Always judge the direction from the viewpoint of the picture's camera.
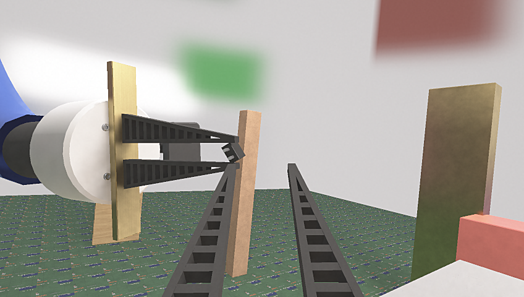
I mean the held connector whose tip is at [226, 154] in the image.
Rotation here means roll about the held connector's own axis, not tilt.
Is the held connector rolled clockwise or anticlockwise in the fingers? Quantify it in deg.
Anticlockwise, 30 degrees
